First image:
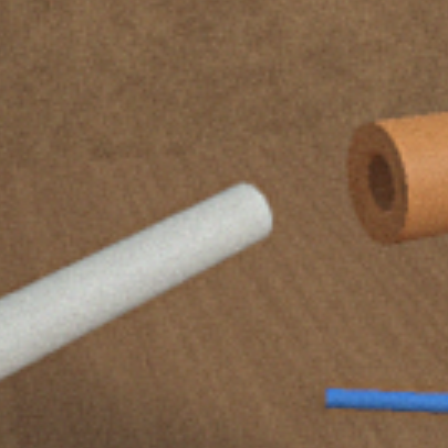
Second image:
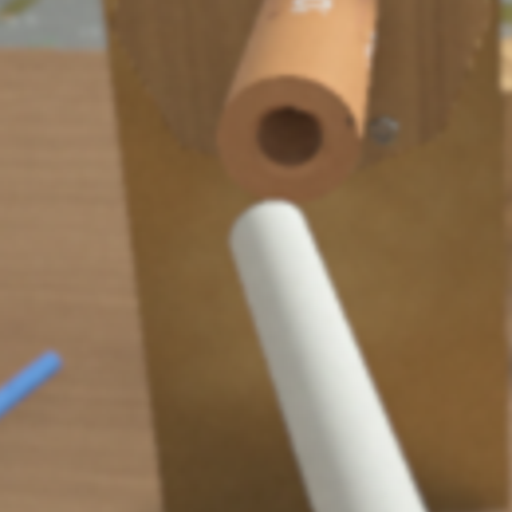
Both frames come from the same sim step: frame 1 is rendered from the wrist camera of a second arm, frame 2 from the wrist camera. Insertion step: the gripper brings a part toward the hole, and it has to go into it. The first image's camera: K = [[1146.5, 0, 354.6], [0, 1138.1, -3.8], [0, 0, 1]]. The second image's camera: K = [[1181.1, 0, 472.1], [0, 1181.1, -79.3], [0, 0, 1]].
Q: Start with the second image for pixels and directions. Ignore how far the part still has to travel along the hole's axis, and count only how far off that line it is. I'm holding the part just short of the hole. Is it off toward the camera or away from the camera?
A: It's off away from the camera.

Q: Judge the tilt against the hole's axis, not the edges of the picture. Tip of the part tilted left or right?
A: Left

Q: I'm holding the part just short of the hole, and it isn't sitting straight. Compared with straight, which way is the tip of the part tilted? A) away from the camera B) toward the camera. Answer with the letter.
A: B
